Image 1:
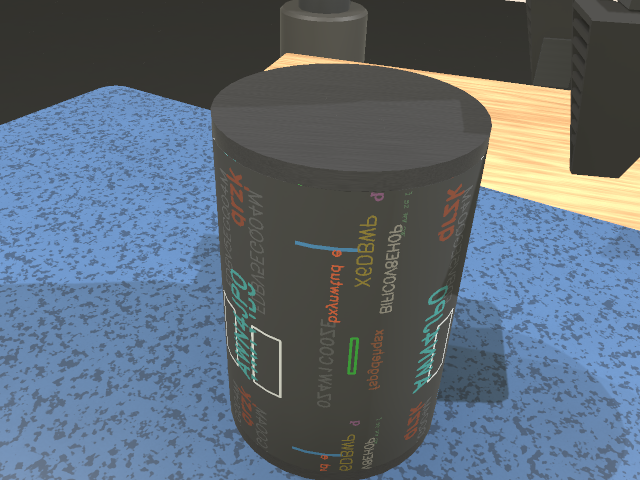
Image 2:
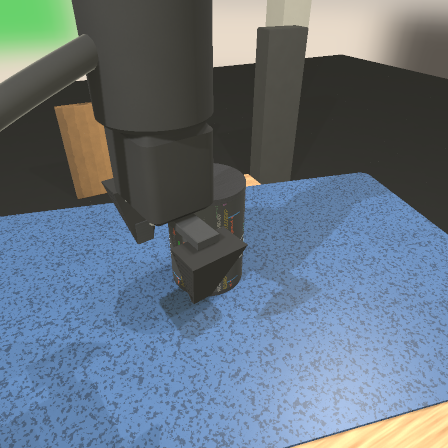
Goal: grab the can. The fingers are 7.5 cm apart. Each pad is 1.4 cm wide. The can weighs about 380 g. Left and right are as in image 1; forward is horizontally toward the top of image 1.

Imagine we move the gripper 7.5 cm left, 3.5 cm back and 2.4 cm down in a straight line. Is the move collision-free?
No
